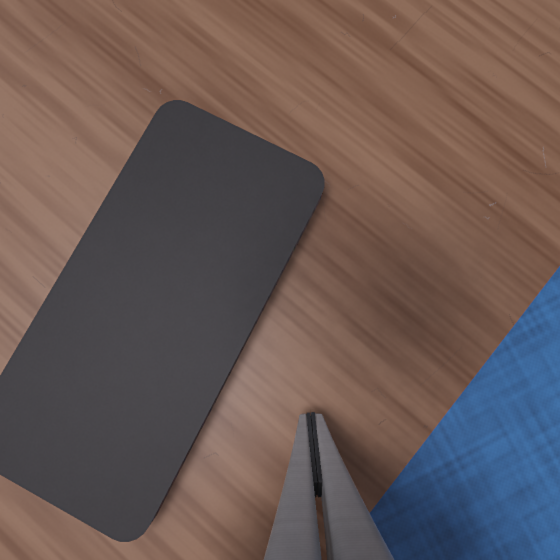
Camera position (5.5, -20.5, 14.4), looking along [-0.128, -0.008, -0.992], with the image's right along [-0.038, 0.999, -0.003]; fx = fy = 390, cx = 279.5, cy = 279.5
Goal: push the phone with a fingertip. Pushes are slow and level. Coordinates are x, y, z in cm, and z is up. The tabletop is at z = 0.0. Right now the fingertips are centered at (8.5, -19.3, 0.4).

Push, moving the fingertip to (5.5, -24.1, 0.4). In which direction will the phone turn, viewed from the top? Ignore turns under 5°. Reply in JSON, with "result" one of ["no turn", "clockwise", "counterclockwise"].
{"result": "no turn"}
